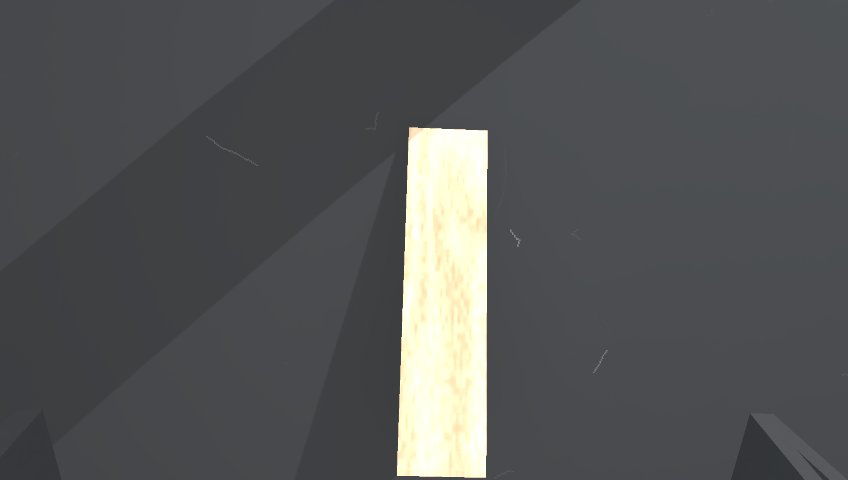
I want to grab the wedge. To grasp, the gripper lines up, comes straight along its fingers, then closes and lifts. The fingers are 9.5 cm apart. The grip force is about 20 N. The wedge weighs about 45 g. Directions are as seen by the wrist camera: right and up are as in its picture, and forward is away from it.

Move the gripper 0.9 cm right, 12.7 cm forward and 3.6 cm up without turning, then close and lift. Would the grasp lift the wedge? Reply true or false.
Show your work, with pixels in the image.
Open fingertips: [304, 217] and [575, 221]
Their height above the table: 1.4 cm
Way in: clear.
The fingers overlap it by 0.6 cm from their tips.
Width at the pads: 2.7 cm
Once gripped, the pads press on it head-on.
Weight: about 45 g
Center of mass: [441, 330]
The pads can hold that.
Answer: true

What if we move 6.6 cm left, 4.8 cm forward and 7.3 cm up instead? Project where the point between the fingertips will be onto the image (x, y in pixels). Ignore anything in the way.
[109, 35]
